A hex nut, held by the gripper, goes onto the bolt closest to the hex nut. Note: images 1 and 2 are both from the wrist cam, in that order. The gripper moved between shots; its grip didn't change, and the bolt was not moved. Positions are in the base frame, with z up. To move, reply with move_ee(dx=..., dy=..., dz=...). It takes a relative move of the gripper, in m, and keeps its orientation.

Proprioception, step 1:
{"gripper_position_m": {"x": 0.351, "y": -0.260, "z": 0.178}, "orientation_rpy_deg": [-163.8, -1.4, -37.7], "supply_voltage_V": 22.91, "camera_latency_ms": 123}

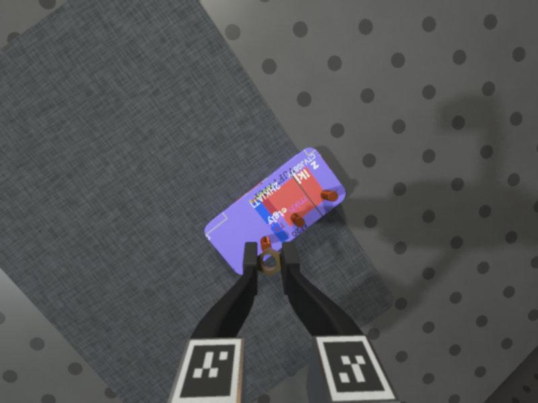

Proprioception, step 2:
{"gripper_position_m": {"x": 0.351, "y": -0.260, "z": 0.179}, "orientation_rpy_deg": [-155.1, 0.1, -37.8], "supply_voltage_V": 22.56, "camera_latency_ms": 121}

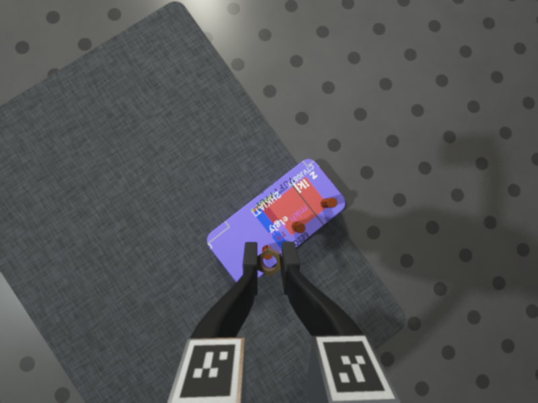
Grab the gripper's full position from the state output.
{"x": 0.351, "y": -0.260, "z": 0.179}
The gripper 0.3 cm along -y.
move_ee(dx=0.000, dy=-0.003, dz=0.000)
